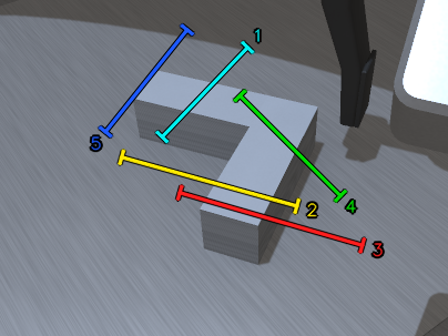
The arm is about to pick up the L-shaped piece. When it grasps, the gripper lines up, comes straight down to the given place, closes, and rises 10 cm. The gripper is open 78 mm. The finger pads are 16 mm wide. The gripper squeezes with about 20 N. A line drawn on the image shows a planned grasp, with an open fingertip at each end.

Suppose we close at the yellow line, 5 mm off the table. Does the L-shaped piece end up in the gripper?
Yes.
